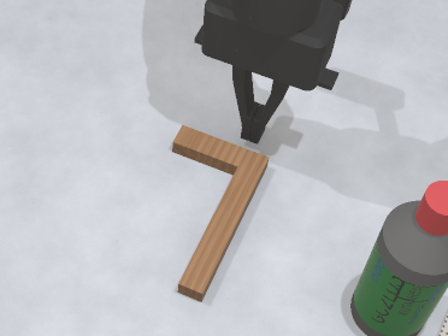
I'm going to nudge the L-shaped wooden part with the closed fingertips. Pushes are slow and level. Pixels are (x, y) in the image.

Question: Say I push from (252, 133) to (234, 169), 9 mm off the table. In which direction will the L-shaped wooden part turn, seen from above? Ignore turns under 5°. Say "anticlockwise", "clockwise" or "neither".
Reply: neither
